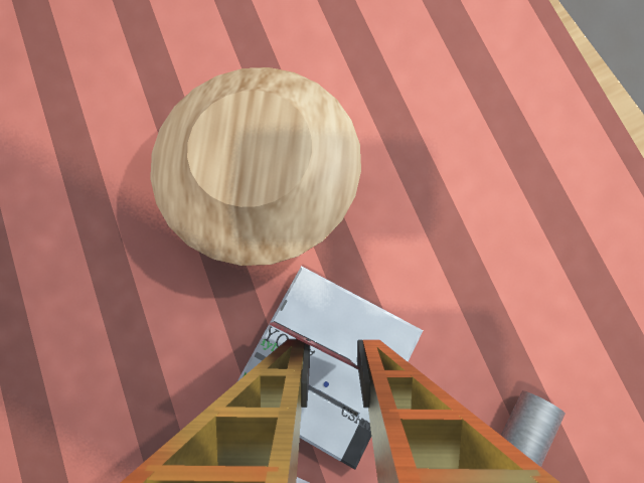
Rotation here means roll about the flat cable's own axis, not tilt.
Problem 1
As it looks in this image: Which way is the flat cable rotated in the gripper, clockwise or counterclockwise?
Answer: Clockwise
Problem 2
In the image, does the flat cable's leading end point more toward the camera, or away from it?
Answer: Away
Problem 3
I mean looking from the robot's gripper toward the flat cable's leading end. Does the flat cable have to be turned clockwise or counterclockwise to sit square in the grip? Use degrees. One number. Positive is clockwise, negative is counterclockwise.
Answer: -26
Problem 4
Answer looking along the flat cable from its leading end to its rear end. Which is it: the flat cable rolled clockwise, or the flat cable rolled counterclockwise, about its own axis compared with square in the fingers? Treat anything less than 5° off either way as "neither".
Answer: Counterclockwise
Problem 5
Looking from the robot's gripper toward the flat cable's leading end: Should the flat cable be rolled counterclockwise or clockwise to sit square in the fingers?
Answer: Counterclockwise
